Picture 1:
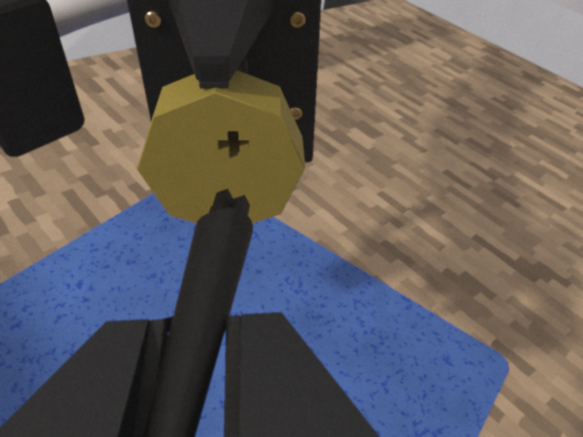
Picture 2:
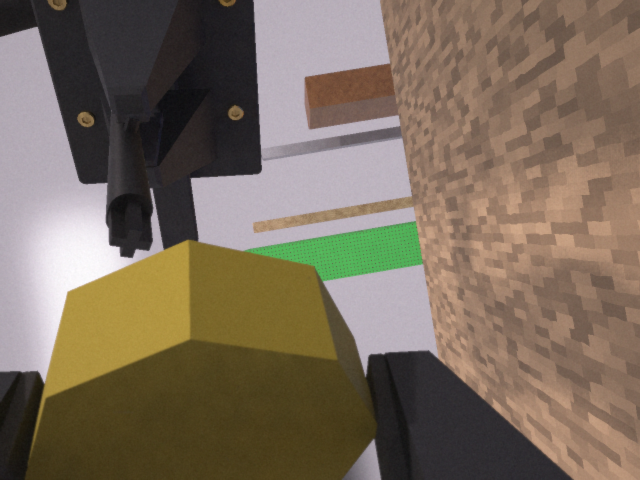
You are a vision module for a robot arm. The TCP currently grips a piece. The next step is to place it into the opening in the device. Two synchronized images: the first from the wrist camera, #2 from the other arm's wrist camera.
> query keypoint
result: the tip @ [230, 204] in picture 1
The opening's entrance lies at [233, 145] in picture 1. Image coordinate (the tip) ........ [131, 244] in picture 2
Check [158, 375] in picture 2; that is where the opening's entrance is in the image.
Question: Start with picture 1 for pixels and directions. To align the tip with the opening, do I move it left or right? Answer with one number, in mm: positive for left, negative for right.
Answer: 0
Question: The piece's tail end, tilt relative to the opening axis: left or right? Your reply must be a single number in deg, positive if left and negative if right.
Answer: 6
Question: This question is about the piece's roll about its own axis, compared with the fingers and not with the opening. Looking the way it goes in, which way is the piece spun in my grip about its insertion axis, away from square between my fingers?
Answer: Counterclockwise
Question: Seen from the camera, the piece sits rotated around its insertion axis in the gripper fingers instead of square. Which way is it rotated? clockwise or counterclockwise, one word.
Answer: counterclockwise
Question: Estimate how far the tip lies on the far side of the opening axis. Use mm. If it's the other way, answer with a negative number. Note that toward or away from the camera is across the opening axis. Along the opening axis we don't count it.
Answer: -6
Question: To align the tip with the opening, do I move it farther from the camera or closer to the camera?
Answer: farther
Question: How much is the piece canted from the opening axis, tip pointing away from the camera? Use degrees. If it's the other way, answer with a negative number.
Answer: 4
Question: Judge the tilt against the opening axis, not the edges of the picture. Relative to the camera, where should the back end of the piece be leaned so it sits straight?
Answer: Away from the camera
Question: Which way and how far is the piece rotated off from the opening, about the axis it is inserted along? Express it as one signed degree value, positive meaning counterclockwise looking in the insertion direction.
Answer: +23°
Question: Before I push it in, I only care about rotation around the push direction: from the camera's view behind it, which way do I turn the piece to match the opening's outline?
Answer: Clockwise
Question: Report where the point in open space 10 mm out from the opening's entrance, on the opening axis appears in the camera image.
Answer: [231, 167]
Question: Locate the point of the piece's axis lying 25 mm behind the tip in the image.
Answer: [208, 289]
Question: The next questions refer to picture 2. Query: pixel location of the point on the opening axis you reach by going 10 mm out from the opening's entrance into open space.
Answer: [159, 324]
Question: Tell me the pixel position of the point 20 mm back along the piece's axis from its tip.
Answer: [127, 177]
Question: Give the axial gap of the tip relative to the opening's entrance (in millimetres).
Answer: 32
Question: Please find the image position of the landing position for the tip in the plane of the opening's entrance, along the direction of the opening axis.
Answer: [117, 386]
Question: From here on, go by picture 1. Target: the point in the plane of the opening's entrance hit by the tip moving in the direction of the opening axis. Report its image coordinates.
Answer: [237, 123]
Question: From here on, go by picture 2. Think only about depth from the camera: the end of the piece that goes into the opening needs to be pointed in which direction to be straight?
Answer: Toward the camera
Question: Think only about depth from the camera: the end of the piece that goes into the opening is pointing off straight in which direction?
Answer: Away from the camera
